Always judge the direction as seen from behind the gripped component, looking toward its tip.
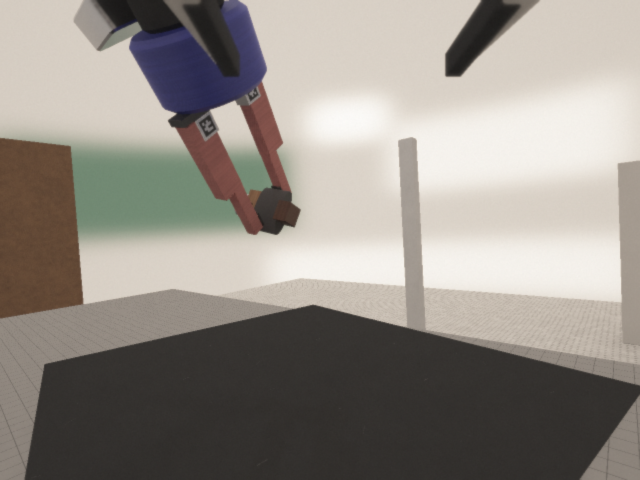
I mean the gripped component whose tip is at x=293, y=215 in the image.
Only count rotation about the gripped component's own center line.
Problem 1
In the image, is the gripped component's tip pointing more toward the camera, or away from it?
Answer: toward
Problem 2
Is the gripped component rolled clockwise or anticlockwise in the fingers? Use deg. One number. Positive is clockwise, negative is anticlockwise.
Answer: 28
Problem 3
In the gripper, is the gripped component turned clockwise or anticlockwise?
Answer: clockwise
